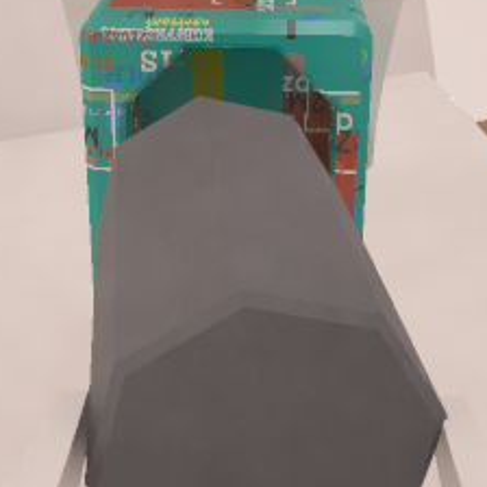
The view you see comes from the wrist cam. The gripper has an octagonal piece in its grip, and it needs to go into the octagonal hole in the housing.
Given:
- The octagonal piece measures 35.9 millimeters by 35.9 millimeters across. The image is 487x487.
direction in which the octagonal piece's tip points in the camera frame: [-0.11, -0.38, 0.92]
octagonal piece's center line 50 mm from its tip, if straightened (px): (198, 382)
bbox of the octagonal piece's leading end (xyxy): [108, 104, 325, 303]
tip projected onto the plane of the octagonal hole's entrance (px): (222, 166)
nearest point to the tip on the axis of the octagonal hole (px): (226, 191)

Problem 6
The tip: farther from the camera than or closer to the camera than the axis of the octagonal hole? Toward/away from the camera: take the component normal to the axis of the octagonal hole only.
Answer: farther

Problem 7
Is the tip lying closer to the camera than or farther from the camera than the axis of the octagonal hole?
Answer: farther
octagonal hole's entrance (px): (230, 151)
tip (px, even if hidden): (217, 208)

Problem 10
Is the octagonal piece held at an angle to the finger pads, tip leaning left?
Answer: yes
